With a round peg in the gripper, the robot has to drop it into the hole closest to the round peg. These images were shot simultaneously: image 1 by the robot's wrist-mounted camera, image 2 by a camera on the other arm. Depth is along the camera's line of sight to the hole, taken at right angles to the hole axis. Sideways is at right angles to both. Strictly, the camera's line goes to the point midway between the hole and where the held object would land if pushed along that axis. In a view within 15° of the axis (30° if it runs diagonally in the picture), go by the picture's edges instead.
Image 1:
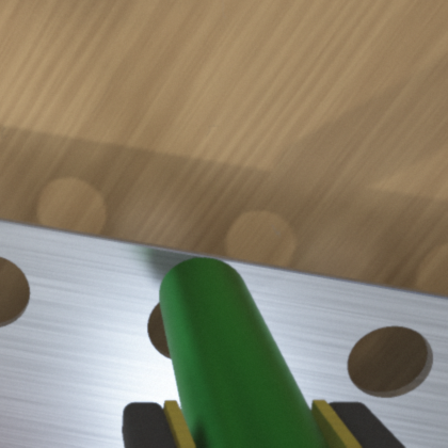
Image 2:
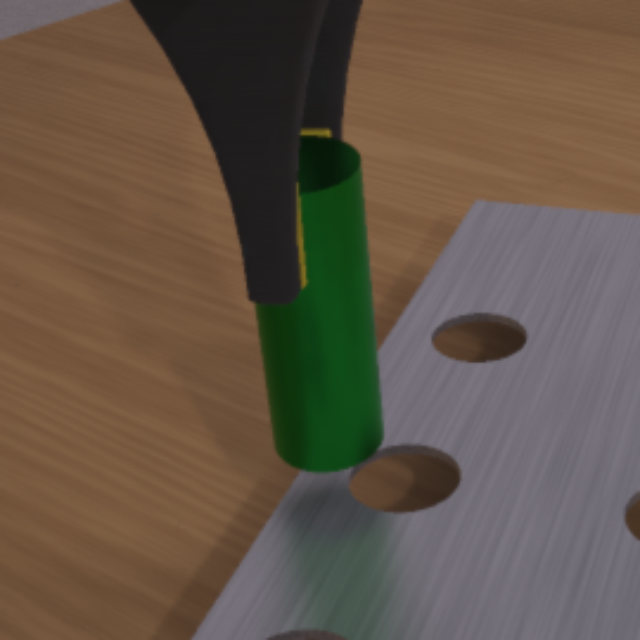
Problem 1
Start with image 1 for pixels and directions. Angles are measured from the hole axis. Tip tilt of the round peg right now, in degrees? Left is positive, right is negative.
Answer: -4.3°
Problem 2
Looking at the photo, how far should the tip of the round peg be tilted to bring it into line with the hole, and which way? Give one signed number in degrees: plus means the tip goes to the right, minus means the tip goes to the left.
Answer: -4.3°
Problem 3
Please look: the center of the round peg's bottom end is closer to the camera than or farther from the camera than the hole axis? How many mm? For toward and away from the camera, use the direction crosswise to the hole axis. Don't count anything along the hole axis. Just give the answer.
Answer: 12.4 mm closer
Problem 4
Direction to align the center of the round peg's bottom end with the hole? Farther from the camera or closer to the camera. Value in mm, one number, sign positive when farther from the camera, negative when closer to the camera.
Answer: +12.4
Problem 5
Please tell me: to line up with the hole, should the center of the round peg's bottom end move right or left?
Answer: Left
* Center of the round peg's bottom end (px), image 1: (202,296)
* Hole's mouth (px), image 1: (188,327)
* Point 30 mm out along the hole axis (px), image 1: (223,411)
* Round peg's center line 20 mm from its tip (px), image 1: (220,348)
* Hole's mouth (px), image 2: (404,477)
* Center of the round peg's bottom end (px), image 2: (329,436)
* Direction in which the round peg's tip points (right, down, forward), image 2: [0.02, 0.86, 0.52]
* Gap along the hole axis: 8.6 mm
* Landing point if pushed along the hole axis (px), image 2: (332,473)
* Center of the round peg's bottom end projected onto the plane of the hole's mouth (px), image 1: (193,278)
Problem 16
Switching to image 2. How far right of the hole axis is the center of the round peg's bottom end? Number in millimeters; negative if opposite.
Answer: -13.5
